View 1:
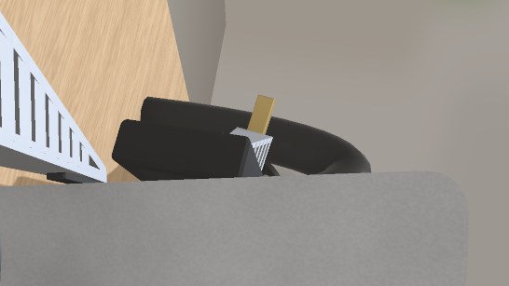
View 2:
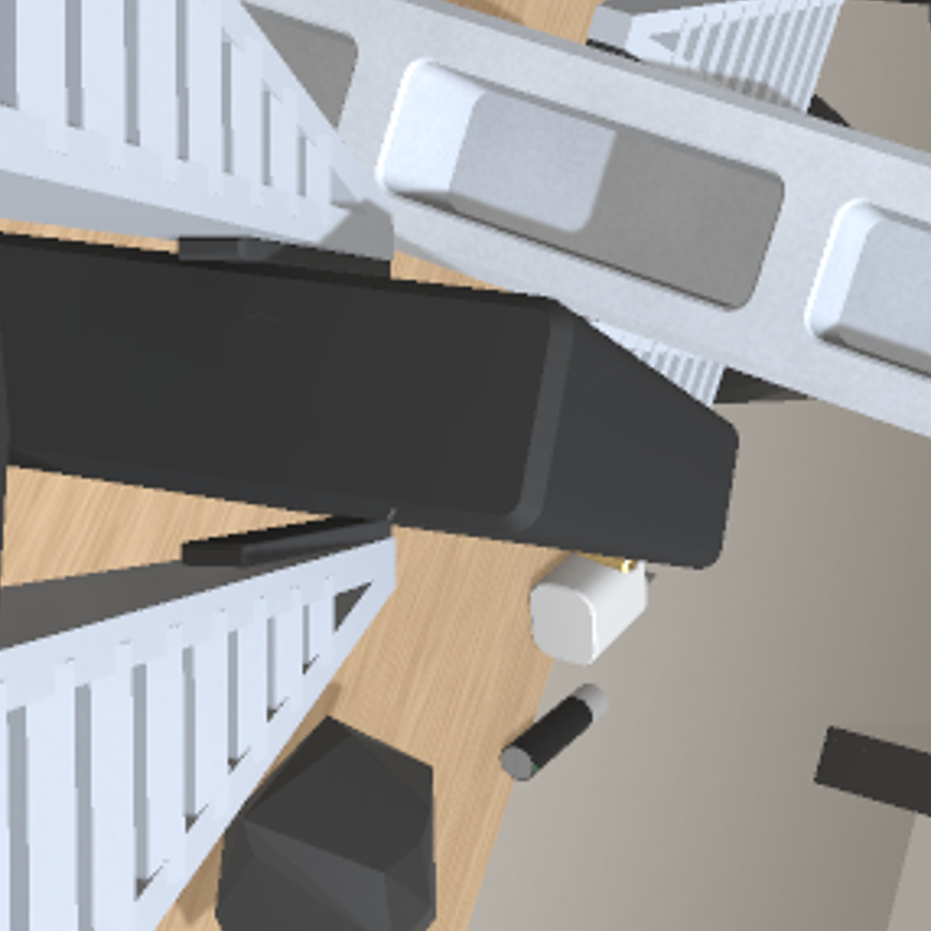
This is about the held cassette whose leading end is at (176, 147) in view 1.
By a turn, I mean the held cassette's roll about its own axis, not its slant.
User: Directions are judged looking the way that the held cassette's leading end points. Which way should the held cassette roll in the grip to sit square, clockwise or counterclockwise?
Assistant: counterclockwise
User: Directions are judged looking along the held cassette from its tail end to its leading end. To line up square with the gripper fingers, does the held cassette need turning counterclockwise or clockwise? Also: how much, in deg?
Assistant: counterclockwise, 7 degrees
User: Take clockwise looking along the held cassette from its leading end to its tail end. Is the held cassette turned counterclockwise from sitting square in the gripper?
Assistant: yes
